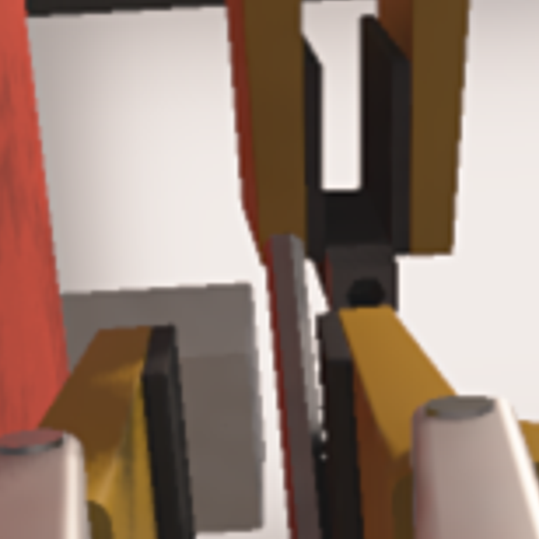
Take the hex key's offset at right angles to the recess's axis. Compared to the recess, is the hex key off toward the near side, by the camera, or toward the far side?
Toward the near side, 16 mm.
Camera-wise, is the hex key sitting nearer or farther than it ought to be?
nearer
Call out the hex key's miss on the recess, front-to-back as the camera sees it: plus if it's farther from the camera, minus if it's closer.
-16 mm
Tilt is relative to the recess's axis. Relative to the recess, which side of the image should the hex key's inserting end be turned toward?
Left
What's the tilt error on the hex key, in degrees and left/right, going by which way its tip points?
11° right
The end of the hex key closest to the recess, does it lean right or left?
It leans right.
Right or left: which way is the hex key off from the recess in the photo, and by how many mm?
Left, 7 mm
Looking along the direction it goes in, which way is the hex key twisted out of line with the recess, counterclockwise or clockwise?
It's twisted 10° counterclockwise out of line.
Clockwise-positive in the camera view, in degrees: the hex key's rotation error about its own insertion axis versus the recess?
-10°
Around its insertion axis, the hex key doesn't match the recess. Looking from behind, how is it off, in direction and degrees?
Counter-clockwise by 10°
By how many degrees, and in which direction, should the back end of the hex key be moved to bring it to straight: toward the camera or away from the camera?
29°, toward the camera
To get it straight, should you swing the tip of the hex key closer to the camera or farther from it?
farther
